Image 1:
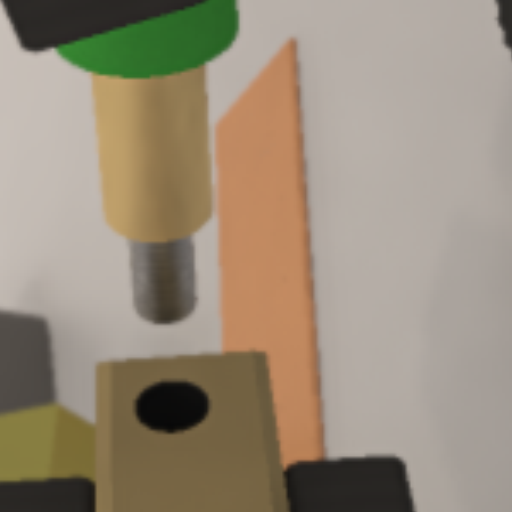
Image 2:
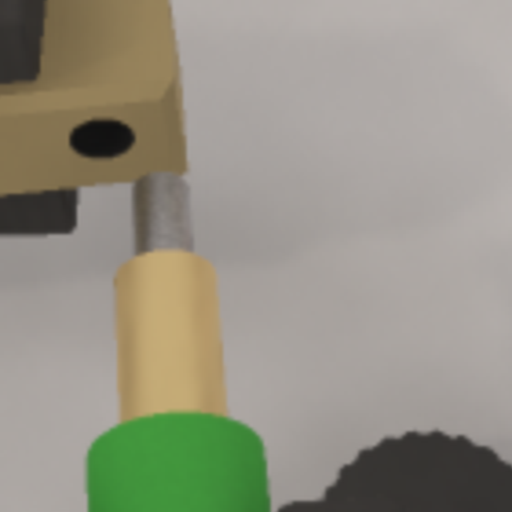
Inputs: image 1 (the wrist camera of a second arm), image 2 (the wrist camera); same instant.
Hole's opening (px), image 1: (172, 405)
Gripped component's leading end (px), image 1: (165, 304)
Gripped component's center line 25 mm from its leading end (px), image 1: (148, 73)
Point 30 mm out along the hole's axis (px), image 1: (151, 128)
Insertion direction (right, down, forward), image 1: [0.06, 0.91, 0.40]
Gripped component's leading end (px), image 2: (160, 188)
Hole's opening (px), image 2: (102, 139)
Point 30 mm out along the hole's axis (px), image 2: (110, 399)
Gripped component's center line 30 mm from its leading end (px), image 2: (176, 462)
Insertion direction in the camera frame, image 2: [-0.05, -0.71, 0.71]
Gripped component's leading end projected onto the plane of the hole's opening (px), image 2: (156, 133)
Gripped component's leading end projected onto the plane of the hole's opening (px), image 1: (169, 363)
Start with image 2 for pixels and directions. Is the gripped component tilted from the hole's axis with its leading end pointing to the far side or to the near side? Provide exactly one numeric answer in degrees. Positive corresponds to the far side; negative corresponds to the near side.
0
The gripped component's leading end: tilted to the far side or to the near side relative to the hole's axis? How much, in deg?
0°
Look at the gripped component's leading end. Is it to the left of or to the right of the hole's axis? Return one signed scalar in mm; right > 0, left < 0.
5.8
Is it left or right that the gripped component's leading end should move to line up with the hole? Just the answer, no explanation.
Left
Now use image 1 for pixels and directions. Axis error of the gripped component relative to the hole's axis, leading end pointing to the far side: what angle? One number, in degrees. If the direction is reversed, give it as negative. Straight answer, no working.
0
